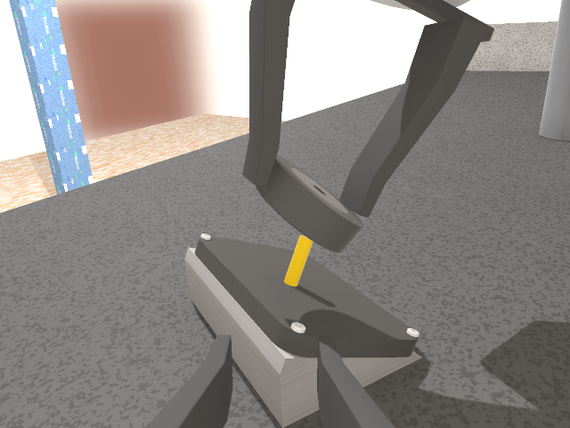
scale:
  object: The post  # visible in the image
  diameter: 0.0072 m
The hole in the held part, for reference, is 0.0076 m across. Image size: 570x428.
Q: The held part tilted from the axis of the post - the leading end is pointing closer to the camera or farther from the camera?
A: farther

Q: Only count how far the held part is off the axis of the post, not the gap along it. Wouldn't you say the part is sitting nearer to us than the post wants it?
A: Yes

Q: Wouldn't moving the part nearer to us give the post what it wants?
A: No

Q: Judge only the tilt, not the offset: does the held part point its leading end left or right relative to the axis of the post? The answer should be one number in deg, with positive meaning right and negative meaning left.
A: -19

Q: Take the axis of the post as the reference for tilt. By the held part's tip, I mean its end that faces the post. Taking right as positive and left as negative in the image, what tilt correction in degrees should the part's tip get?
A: 19°

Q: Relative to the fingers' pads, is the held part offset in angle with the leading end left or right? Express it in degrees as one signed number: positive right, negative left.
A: -17

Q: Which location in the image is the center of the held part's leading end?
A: [298, 216]

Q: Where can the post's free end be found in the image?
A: [306, 237]

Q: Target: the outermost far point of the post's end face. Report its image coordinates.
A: [307, 236]

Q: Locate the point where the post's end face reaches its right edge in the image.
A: [313, 240]

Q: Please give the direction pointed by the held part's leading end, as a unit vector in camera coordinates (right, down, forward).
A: [-0.61, 0.76, 0.20]

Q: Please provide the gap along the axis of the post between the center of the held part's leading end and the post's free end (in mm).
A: 12.7 mm

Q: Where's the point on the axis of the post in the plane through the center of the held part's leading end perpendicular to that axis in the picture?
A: [315, 214]

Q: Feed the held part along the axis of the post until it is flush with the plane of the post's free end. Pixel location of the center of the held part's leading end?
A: [289, 243]
